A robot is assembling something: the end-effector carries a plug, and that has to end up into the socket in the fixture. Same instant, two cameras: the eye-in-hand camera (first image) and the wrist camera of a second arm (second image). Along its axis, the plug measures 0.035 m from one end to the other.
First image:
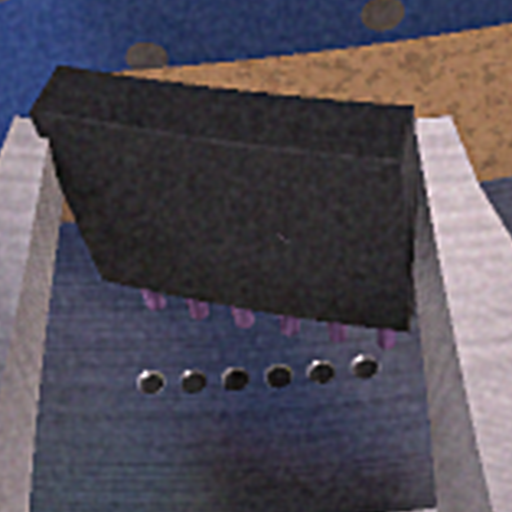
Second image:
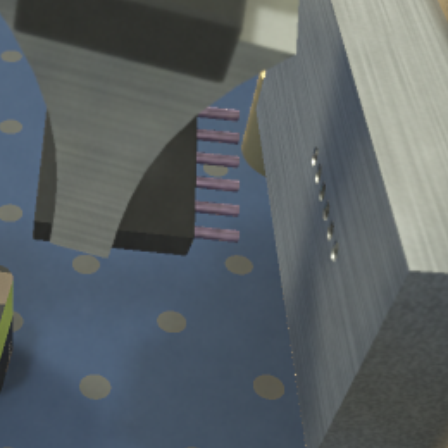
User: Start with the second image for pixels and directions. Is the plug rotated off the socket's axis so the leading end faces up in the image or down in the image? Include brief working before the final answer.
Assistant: Leading end at [238, 174]
30 mm back along its center line: [68, 156]
If it were straight, that would be at [68, 162]
The difference has a component of 6.4 px up in the image
At about 5.8 px/mm, that's 6.4 / 5.8 = 1.1 mm
Its back end leans asin(1.1 / 30) = 2° that way, so its leading end points down in the image
Answer: Down

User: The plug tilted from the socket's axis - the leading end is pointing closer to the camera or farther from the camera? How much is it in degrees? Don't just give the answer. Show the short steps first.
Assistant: If it were straight, the plug would be seen about 80° from end-on
It's seen about 78° from end-on
Its back end leans 80 - 78 = 2° closer to the camera, so its leading end points farther from the camera
Answer: Farther, 2°

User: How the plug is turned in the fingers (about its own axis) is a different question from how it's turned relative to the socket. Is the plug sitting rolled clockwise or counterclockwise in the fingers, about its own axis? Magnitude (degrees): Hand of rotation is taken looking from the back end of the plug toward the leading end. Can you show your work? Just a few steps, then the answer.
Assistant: Across its leading end, its midline runs from [238, 240] to [238, 112]
Square in the fingers, that would run from [244, 225] to [232, 129]
So it's rolled about 17° clockwise
Answer: Clockwise, 17°

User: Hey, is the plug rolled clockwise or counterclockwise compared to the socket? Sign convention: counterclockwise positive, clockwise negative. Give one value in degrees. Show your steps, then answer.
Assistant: Across its leading end, its midline runs from [238, 240] to [238, 112]
Matched to the socket, that would run from [244, 225] to [232, 129]
So it's rolled about 17° clockwise
Answer: -17

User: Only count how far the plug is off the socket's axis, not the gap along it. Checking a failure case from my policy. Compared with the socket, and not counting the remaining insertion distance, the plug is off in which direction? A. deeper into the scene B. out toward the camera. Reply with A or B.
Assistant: A

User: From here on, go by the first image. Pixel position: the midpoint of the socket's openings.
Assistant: [257, 377]

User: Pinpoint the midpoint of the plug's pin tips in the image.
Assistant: [267, 324]

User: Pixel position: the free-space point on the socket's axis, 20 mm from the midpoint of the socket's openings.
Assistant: [232, 286]

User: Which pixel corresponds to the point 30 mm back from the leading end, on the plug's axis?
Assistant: [222, 149]

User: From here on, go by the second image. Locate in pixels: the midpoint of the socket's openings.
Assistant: [324, 200]

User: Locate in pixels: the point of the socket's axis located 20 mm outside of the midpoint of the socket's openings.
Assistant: [209, 192]

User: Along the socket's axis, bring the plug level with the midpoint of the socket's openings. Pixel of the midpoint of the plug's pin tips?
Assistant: [325, 180]

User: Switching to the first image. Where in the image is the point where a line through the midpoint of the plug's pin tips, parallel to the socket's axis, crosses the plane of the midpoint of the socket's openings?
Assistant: [283, 390]
